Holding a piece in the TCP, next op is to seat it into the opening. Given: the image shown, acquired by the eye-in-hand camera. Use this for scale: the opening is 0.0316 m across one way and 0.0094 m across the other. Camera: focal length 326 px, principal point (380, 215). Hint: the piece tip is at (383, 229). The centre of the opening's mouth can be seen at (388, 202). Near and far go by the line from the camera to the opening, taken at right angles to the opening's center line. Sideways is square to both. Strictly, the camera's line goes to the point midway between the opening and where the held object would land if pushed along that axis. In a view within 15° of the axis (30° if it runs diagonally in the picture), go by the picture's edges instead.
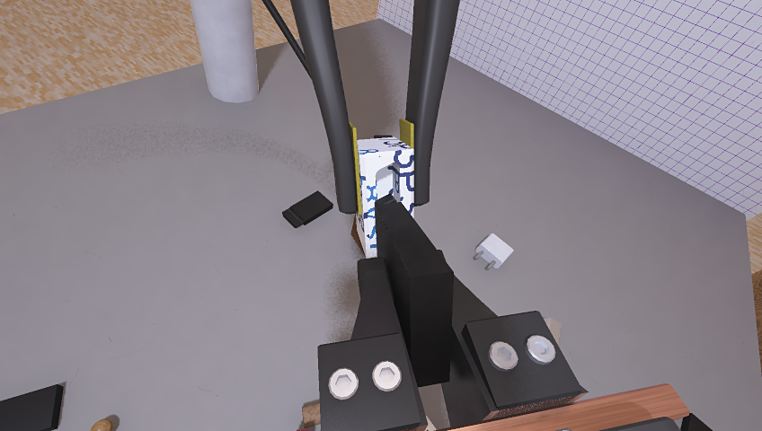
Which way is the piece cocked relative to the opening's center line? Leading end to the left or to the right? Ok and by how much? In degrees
Right, 1°

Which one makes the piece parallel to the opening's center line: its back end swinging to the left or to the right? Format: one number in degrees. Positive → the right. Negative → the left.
+1

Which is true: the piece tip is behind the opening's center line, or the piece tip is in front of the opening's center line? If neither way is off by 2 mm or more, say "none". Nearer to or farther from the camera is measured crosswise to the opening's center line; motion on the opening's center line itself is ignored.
Behind

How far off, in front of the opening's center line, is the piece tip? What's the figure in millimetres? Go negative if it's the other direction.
-5.8

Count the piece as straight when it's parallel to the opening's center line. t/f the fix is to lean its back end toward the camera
false

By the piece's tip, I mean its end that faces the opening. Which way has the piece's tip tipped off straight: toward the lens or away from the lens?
Away from the lens, by 2°.

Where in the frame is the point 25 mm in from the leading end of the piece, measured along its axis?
(398, 260)

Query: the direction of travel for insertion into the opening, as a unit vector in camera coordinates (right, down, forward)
[-0.20, -0.37, 0.91]

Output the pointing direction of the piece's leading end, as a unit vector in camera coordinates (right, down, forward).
[-0.17, -0.35, 0.92]

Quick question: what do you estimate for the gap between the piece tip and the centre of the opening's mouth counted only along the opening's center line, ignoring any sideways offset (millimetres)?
5.9 mm

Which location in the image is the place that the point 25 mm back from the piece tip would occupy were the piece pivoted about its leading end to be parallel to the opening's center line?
(400, 261)

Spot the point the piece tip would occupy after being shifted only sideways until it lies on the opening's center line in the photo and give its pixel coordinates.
(392, 208)

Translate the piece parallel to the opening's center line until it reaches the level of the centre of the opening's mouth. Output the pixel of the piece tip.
(380, 222)
